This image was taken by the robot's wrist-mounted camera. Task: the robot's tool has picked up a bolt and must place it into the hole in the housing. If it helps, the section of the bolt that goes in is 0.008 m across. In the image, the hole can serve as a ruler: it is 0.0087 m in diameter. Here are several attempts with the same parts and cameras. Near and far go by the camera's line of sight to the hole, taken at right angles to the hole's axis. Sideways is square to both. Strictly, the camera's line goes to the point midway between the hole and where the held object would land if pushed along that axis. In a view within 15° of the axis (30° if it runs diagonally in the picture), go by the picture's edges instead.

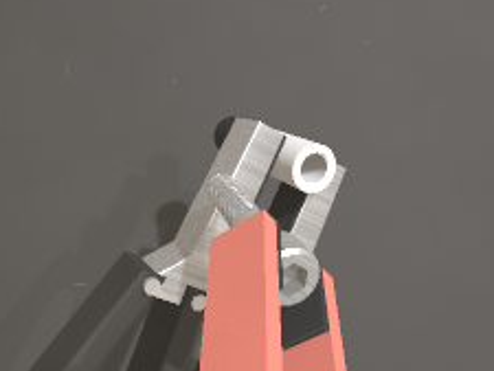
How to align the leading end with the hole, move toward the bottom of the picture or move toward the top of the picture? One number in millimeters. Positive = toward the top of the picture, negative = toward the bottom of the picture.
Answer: 15.7
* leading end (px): [220, 187]
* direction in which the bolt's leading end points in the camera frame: [-0.27, -0.32, 0.91]

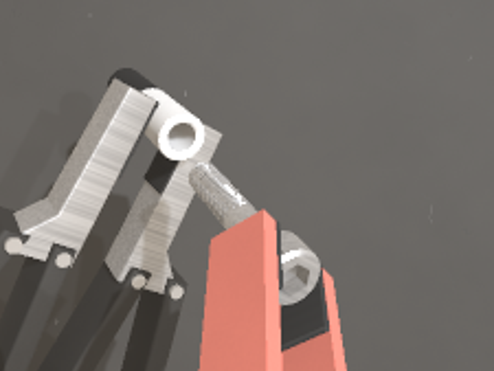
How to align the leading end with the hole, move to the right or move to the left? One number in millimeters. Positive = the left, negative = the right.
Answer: -2.8
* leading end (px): [202, 175]
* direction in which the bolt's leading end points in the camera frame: [-0.39, -0.39, 0.83]

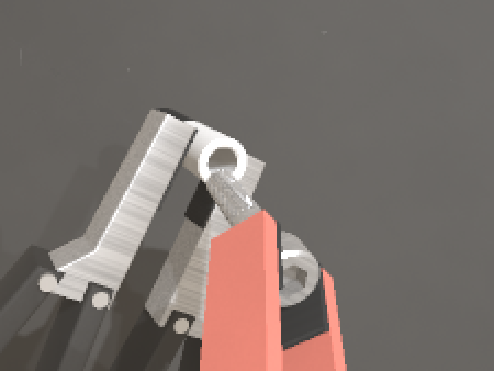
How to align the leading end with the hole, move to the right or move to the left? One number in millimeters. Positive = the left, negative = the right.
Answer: -3.3
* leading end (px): [220, 182]
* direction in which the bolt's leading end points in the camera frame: [-0.27, -0.36, 0.89]

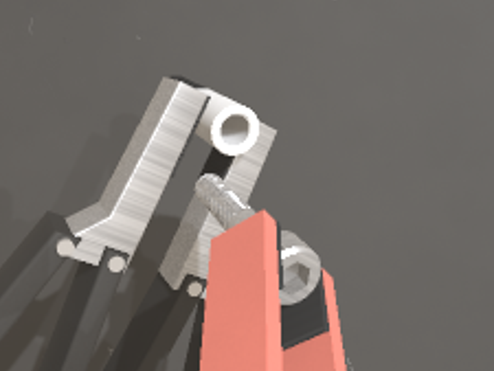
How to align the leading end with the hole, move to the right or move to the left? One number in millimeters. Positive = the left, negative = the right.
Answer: -11.3
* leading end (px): [208, 187]
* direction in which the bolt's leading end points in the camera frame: [-0.35, -0.32, 0.88]

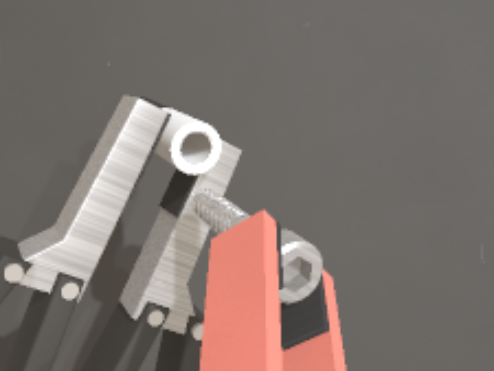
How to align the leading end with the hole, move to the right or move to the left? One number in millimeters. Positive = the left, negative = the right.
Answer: 0.5
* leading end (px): [205, 203]
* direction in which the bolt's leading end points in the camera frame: [-0.38, -0.21, 0.90]
